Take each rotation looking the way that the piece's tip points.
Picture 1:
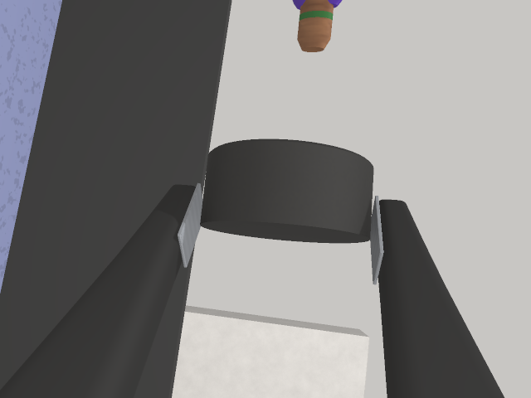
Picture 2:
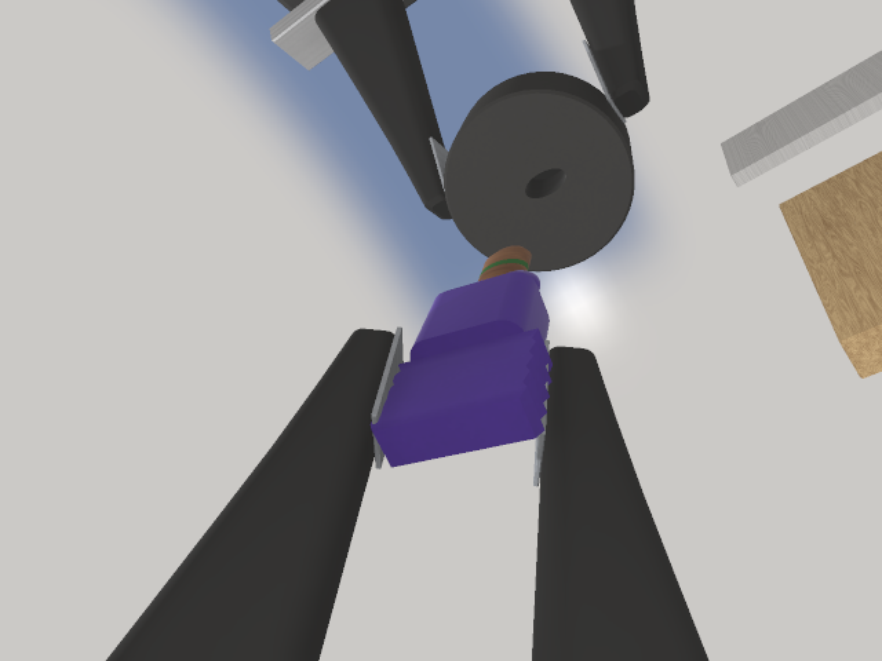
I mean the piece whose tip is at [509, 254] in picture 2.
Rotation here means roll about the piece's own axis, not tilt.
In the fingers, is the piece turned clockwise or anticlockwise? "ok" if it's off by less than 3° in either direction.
Anticlockwise
